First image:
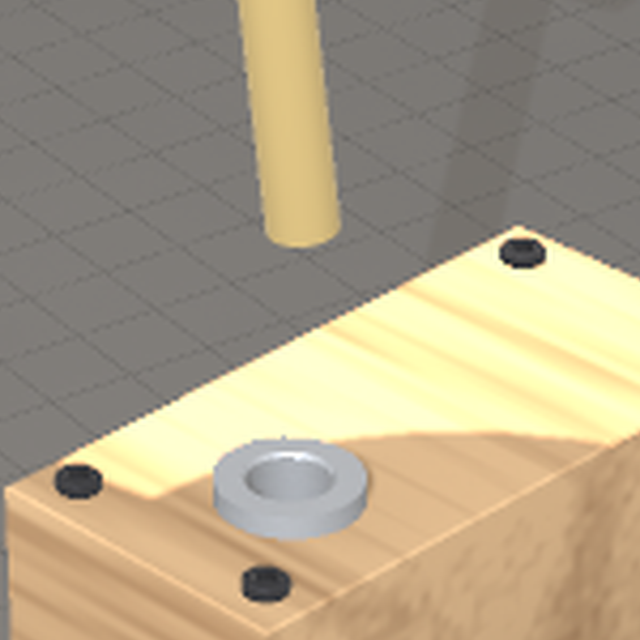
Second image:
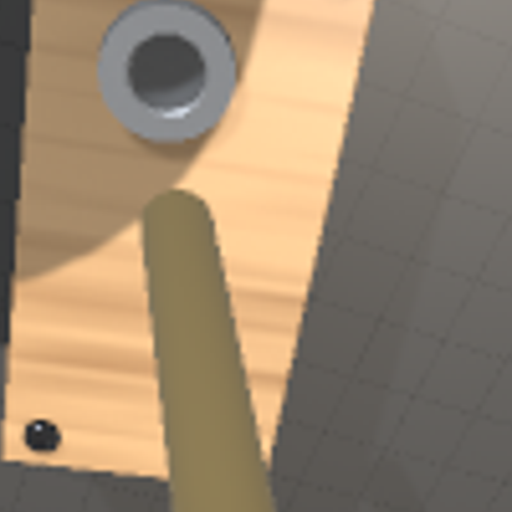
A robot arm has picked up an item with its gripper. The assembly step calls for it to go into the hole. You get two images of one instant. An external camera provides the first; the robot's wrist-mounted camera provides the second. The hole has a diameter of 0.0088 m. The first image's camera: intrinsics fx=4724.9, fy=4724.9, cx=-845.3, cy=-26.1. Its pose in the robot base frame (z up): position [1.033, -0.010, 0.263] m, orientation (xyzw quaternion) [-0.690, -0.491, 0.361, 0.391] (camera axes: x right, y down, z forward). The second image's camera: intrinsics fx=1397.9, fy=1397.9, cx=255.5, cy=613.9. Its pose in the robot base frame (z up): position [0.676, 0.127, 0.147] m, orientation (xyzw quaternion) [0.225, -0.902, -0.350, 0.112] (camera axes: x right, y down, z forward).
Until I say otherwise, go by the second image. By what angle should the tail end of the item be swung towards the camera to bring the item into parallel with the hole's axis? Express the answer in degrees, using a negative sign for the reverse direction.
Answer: -4
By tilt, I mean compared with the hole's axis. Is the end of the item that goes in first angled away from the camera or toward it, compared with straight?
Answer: away
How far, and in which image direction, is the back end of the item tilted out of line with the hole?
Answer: 4° to the right
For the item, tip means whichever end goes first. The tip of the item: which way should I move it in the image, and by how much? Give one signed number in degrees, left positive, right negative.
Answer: -4°
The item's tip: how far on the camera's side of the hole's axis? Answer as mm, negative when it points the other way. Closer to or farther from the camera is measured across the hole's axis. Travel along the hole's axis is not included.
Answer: -4.3
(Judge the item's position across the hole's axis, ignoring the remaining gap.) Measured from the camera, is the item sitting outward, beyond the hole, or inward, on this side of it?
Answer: Outward
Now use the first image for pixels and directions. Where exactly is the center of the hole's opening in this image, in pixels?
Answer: (289, 476)
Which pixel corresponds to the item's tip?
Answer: (303, 228)
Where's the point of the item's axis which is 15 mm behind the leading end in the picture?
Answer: (288, 101)
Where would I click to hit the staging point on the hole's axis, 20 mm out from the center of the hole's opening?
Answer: (287, 312)
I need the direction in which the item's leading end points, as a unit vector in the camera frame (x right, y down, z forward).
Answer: [0.20, 0.88, 0.42]
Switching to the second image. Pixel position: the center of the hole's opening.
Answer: (167, 75)
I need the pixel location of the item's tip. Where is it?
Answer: (176, 225)
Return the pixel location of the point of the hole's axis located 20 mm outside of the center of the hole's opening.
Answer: (166, 152)
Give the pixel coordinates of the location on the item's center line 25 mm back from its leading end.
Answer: (196, 343)
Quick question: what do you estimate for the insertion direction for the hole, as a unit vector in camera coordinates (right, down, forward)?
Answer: [-0.04, -0.68, 0.73]
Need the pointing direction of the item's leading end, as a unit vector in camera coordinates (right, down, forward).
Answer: [-0.11, -0.63, 0.76]
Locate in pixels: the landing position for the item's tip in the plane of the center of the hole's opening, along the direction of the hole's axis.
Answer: (176, 111)
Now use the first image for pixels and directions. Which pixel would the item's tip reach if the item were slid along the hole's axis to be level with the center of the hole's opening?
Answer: (305, 455)
